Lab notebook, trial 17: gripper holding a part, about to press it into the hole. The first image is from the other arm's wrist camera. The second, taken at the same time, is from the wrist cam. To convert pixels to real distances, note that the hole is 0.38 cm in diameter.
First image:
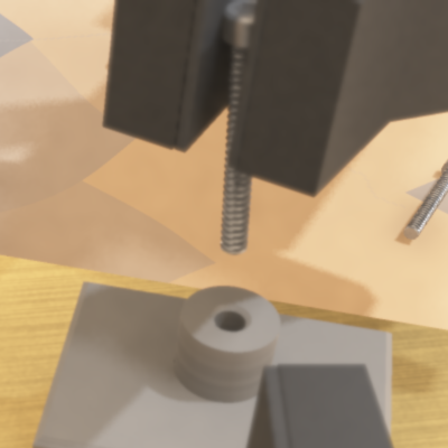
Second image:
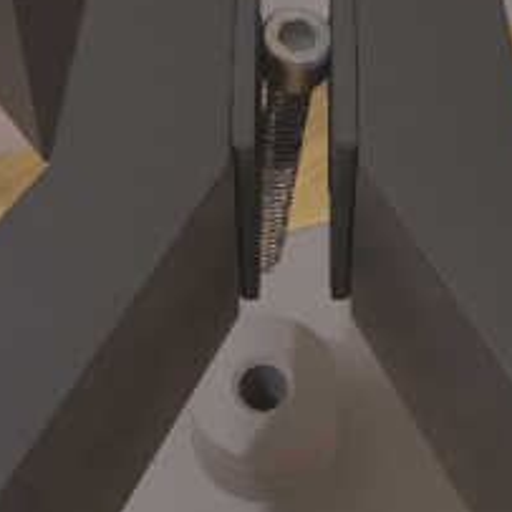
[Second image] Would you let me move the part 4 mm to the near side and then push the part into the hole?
No. Swing the part's top 5° left, pivoting on its tip. Then make that move, and push it straight in.
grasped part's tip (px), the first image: (233,248)
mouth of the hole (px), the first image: (230,317)
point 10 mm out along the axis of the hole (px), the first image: (242,251)
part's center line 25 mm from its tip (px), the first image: (247,34)
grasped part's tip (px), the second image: (261,256)
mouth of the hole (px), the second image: (263,384)
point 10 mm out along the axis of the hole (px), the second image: (261,323)
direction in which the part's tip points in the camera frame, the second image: [-0.09, 0.66, 0.74]
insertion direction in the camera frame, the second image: [0.00, 0.67, 0.74]
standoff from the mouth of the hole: 13 mm
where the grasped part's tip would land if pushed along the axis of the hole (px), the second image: (263,338)
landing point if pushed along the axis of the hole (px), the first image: (218,336)
